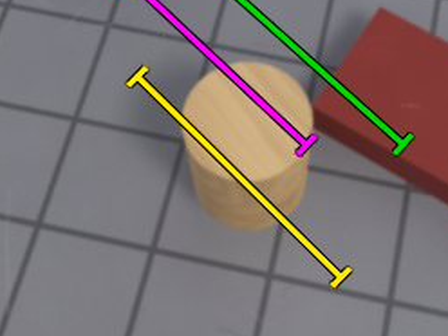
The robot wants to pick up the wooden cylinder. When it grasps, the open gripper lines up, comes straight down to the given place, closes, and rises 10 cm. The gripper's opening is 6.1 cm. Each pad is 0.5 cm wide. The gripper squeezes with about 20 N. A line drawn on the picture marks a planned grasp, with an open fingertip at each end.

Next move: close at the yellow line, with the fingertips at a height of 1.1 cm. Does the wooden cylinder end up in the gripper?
Yes.
